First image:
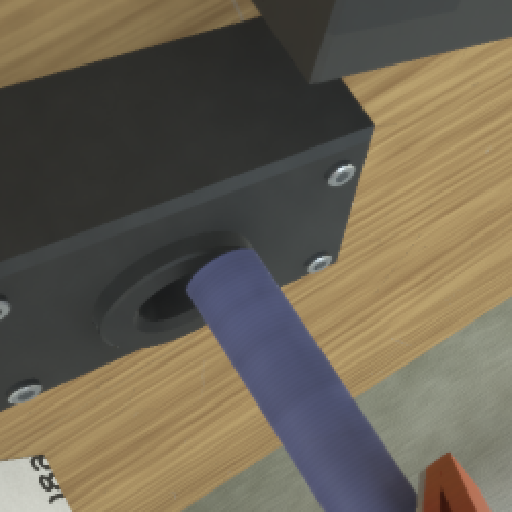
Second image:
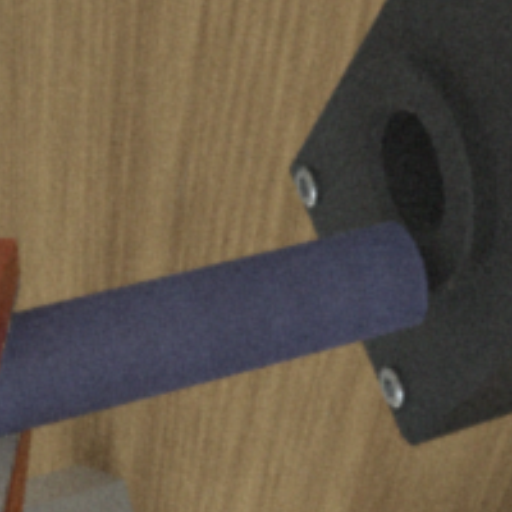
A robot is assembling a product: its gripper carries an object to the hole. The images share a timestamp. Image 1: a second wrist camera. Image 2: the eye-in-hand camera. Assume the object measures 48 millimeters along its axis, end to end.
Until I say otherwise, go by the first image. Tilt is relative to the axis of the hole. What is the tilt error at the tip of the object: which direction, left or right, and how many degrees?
Left, 2°

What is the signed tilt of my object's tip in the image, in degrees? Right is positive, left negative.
-2°

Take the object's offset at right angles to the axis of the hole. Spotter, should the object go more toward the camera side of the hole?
No

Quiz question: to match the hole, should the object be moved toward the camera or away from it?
Away from it

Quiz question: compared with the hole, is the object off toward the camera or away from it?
Toward it

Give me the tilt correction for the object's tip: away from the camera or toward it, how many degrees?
Away from the camera, 2°

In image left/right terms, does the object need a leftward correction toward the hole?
Yes

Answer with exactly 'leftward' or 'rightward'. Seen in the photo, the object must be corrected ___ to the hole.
leftward
